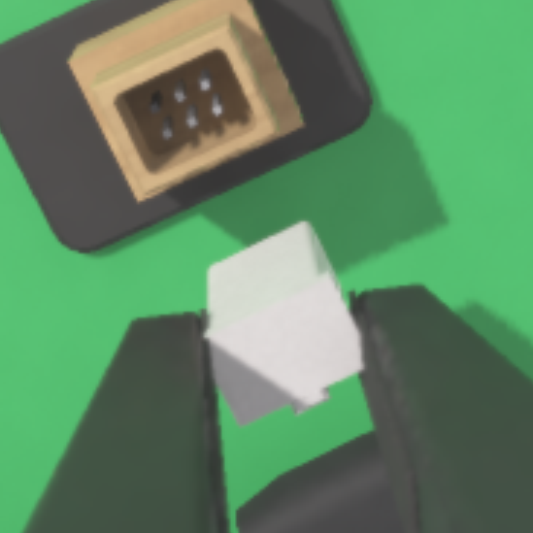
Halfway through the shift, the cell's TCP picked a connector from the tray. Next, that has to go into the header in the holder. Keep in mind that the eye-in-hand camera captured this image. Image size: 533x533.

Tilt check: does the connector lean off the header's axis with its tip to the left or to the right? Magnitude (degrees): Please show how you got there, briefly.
Tip at [274, 278]
20 mm back along its center line: [282, 340]
If it were straight, that would be at [282, 340]
The difference has a component of 0.0 px to the left
At about 12.24 px/mm, that's 0.0 / 12.24 = 0.0 mm
Its rear end leans asin(0.0 / 20) = 0° that way
Answer: 0 deg
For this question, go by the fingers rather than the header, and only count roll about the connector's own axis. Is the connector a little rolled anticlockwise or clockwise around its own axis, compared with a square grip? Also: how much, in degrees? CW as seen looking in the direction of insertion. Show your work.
Across its tip, its midline runs from [223, 303] to [325, 254]
Square in the fingers, that would run from [218, 285] to [330, 272]
So it's rolled about 20° anticlockwise
Answer: anticlockwise, 20 deg
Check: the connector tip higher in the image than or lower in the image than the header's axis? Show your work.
Tip at [274, 278], header at [185, 112]
Gap along the axis ≈ 0.1 mm
Pushed straight in, it lands at [274, 278]
Its miss has a component of 167.5 px toward the bottom of the picture
Scale that way ≈ 10.91 px/mm
Offset = 167.5 / 10.91 = 15.4 mm
Answer: lower
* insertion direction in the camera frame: [-0.08, -0.35, 0.93]
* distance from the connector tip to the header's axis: 17.2 mm
